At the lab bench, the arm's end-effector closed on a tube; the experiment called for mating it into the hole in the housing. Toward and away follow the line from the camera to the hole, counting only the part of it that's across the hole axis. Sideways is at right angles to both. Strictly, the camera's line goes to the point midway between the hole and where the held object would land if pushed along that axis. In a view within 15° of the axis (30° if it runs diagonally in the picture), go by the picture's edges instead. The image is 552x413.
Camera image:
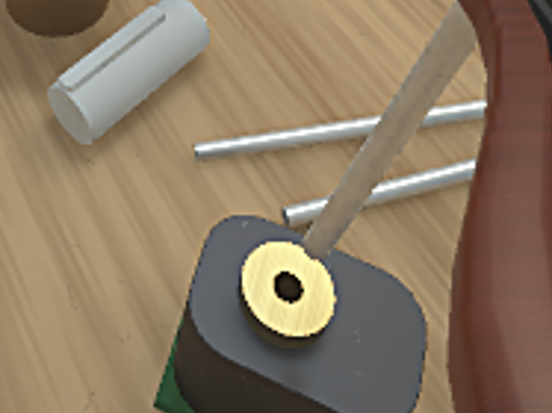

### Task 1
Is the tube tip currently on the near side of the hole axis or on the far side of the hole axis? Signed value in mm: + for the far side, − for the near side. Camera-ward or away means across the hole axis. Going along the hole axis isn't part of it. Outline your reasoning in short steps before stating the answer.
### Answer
Tip at (315, 247), hole at (287, 287)
Gap along the axis ≈ 27.5 mm
Pushed straight in, it lands at (292, 307)
Its miss has a component of 15.7 px to the near side
Scale that way ≈ 4.21 px/mm
Offset = 15.7 / 4.21 = 3.7 mm
=> -3.7
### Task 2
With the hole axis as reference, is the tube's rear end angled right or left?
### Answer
Right
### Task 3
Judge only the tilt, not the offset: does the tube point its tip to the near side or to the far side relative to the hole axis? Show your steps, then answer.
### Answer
If it were straight, the tube would be seen about 30° from end-on
It's seen about 26° from end-on
Its rear end leans 30 - 26 = 4° to the near side, so its tip points to the far side
=> Far side
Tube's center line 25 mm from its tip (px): (347, 199)
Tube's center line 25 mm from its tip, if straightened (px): (339, 183)
